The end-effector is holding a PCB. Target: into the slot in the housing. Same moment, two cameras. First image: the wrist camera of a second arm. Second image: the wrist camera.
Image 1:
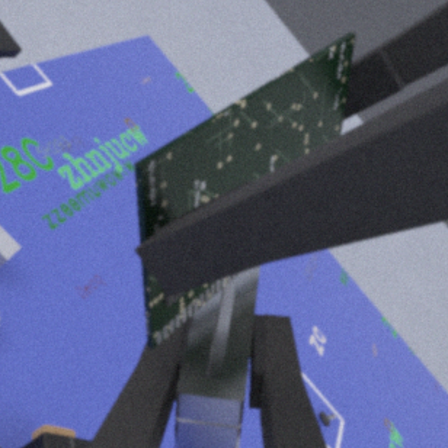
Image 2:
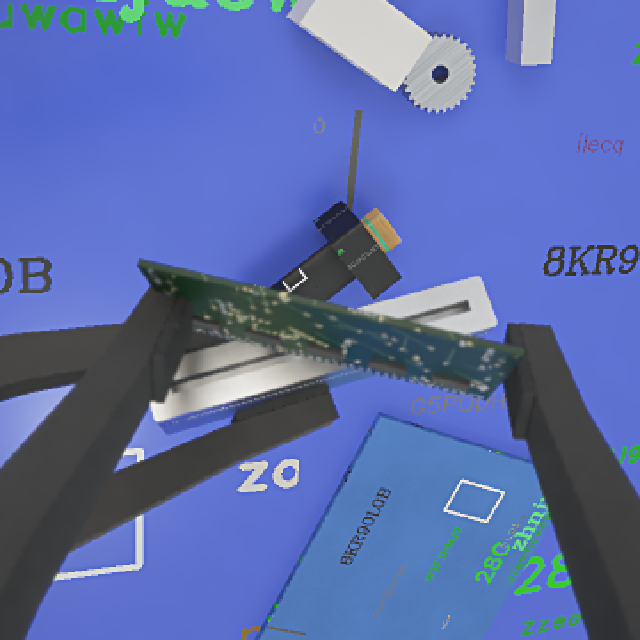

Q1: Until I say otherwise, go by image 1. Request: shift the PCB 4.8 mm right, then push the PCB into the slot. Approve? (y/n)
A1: No. That move goes the wrong way. Swing the PCB's back end 2° right and 5° away from the camera, pivoting on its leading end. Twist it 31° counterclockwise, as seen from its back end. Shift the PCB 4.8 mm left. Then guide it straight in.

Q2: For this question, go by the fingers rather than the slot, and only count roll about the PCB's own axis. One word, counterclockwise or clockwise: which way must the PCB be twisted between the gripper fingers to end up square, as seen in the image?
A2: counterclockwise

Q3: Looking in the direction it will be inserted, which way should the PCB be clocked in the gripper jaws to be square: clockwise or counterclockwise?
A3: Counterclockwise
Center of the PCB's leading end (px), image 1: [253, 258]
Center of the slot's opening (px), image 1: [232, 268]
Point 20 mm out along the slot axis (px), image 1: [238, 198]
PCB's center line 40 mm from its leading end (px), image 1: [262, 109]
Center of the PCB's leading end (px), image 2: [331, 360]
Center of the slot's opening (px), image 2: [326, 344]
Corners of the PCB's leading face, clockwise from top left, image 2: [188, 322], [480, 392], [479, 399], [186, 329]
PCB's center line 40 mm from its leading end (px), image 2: [328, 313]
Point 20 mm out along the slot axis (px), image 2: [333, 323]
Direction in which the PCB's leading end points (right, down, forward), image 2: [0.00, 0.38, 0.93]
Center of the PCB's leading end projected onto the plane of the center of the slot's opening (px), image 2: [330, 364]
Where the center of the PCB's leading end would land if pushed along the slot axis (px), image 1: [251, 271]

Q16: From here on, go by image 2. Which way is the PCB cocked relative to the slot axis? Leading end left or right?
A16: Right

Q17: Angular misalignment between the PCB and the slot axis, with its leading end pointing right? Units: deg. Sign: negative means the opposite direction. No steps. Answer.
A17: 6
